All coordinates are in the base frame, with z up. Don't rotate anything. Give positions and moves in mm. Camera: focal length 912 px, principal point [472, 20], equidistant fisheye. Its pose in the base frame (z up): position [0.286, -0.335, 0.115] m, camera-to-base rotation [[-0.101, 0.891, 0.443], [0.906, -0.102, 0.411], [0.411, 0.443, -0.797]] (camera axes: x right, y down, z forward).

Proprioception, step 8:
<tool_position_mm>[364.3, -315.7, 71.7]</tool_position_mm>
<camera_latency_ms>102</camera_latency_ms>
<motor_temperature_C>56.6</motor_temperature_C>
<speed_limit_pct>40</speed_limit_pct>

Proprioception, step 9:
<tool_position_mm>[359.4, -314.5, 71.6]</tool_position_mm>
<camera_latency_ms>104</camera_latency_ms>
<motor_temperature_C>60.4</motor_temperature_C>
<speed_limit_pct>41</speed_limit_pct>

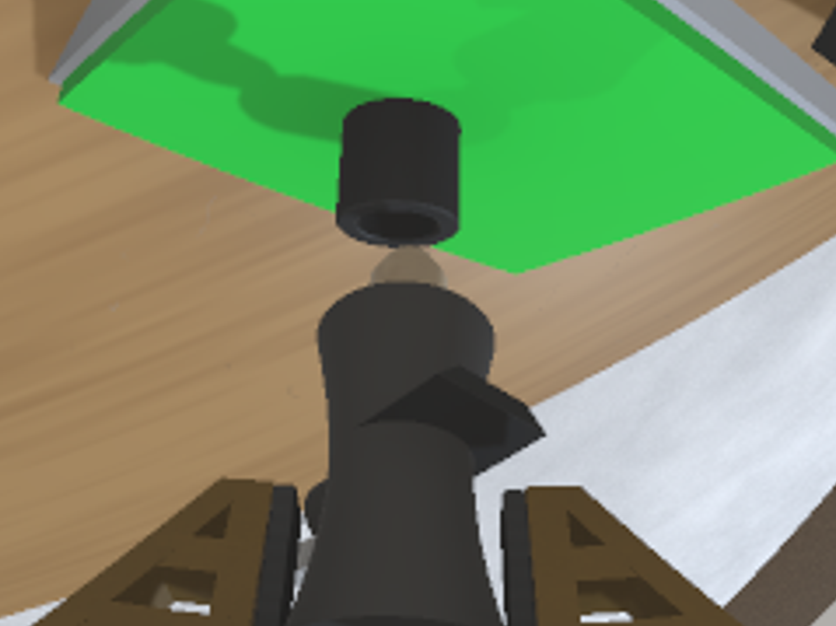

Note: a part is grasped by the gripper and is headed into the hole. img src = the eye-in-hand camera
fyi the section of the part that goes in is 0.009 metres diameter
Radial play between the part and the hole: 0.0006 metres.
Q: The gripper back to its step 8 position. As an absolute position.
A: [364.3, -315.7, 71.7]
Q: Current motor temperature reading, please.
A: 60.4 C
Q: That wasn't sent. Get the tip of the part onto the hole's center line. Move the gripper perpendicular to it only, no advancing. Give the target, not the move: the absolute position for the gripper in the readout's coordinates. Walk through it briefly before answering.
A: Now at [359.4, -314.5, 71.6]
Move by [3.1, -0.7, -2.1]
x: 359.4 + 3.1 = 362.5
y: -314.5 - 0.7 = -315.2
z: 71.6 - 2.1 = 69.5
Answer: [362.5, -315.2, 69.5]
